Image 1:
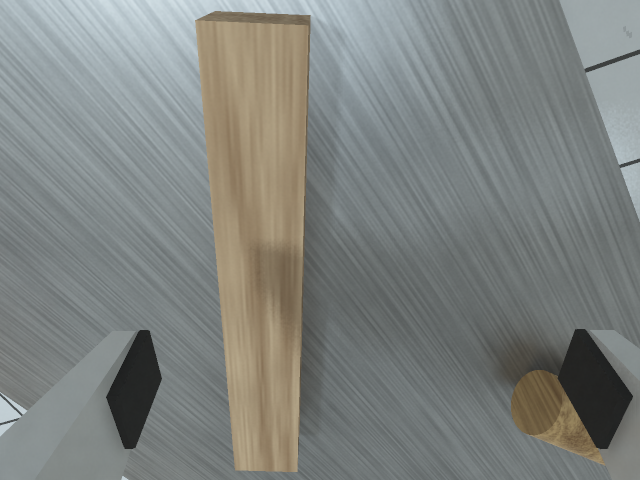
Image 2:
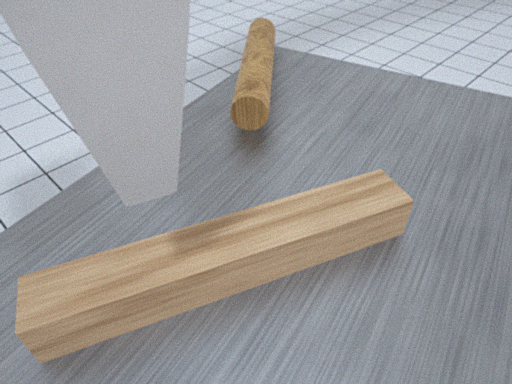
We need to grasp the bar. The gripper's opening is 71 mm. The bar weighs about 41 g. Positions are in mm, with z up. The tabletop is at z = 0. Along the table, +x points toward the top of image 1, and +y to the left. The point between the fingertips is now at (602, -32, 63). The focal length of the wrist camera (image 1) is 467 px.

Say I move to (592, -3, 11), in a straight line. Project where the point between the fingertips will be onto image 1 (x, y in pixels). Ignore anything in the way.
(244, 247)

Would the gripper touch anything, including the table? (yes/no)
no

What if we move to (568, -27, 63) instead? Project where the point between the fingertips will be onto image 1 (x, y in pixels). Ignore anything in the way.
(329, 471)

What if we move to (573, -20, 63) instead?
(298, 457)

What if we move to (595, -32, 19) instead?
(347, 254)

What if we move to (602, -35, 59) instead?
(374, 336)
